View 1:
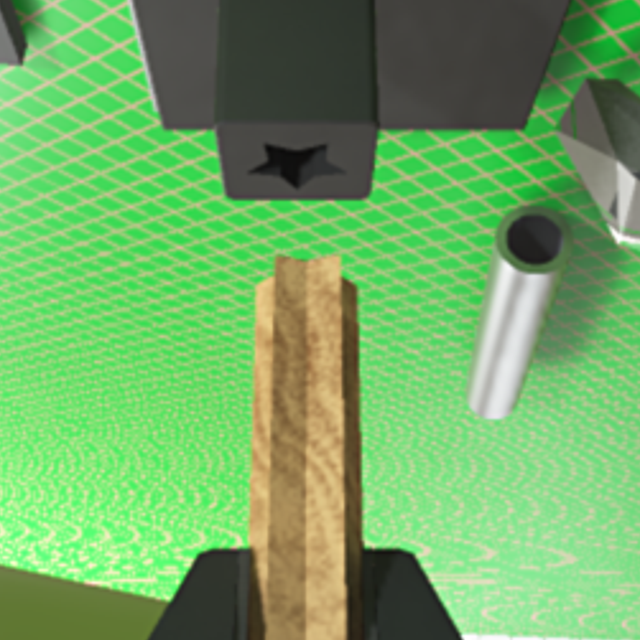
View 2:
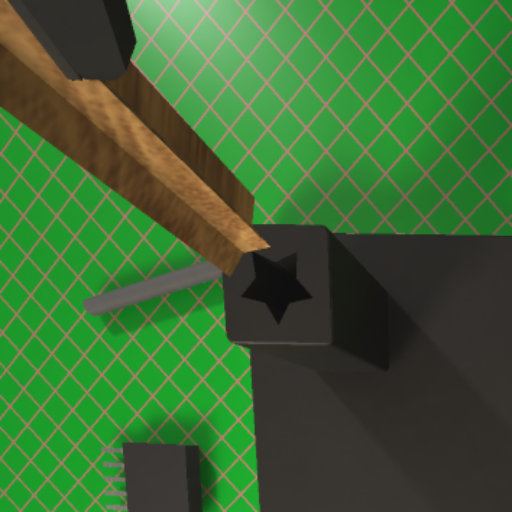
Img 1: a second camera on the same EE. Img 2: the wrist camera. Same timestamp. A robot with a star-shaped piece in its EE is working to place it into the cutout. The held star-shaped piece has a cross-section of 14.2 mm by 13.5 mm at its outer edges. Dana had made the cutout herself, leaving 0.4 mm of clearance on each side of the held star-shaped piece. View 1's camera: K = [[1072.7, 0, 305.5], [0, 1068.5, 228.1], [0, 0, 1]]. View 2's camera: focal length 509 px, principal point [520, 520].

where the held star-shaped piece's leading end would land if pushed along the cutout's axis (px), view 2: [282, 270]

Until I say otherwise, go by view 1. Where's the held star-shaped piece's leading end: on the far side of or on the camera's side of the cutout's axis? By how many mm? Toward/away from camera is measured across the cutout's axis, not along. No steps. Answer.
2.9 mm to the camera's side

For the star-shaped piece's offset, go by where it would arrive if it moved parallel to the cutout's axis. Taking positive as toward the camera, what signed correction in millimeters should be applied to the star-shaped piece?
-2.9 mm
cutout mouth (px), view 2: [276, 284]
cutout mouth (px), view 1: [297, 165]
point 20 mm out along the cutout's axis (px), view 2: [220, 249]
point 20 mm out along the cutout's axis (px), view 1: [296, 289]
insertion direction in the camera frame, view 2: [0.01, -0.16, 0.99]
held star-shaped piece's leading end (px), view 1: [307, 273]

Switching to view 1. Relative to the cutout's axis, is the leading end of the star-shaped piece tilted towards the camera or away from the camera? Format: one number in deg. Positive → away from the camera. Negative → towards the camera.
6

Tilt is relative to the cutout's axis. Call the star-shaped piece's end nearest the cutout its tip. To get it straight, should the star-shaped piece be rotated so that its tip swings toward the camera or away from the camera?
Toward the camera

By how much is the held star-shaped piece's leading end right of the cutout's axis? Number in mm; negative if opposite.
1.5

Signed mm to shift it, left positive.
1.5 mm
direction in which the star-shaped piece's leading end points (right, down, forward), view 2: [0.02, -0.04, 1.00]
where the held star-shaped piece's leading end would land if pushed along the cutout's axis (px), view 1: [307, 155]
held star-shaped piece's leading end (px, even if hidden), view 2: [231, 234]
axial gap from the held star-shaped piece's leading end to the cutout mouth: 18.8 mm
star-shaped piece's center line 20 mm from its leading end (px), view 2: [145, 158]
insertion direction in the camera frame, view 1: [0.00, -0.90, 0.43]
